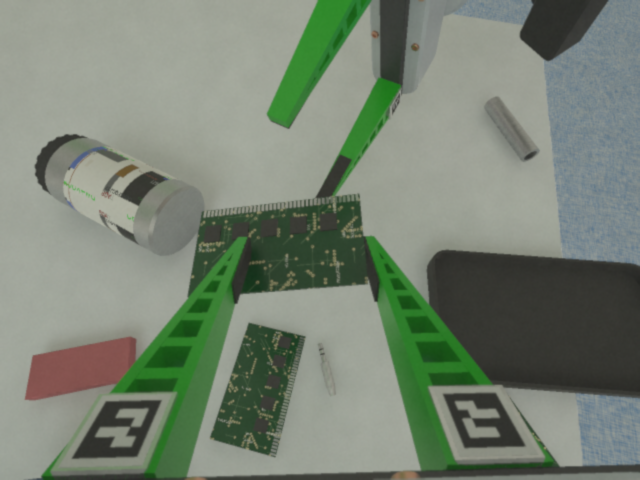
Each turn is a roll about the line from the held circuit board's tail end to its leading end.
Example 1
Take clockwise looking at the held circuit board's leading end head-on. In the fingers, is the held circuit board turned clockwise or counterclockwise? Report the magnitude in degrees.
Clockwise, 10°
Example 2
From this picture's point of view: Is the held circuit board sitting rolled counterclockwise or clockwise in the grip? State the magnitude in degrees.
Counterclockwise, 10°
